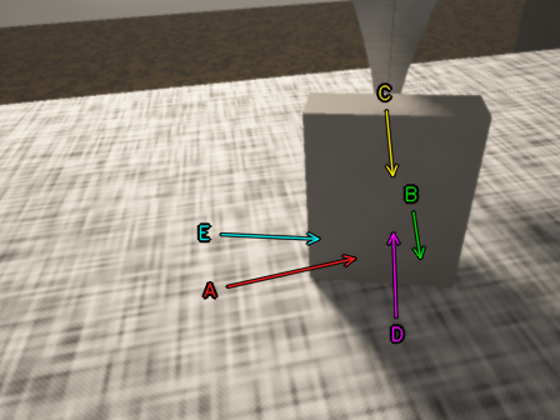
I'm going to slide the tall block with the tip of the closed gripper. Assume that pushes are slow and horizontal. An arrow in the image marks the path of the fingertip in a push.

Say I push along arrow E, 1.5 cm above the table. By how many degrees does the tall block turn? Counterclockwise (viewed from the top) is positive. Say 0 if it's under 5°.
0

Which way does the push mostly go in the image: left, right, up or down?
right
